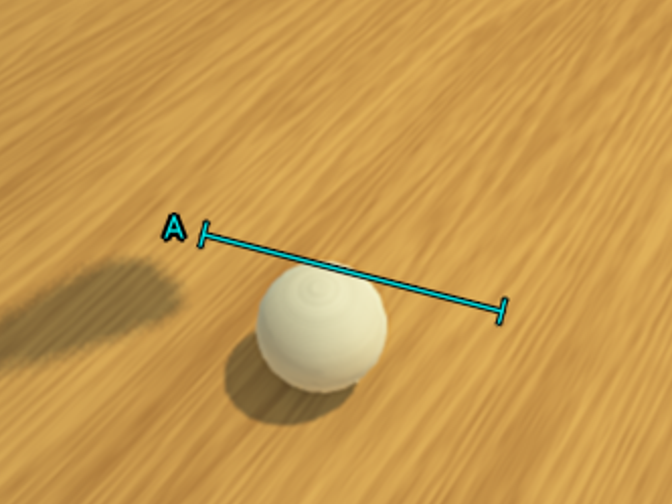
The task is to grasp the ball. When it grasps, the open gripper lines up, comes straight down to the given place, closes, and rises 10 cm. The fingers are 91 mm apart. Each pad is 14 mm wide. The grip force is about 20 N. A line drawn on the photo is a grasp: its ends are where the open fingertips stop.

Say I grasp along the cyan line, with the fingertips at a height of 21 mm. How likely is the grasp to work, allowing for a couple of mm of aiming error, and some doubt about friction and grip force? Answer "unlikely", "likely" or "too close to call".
unlikely
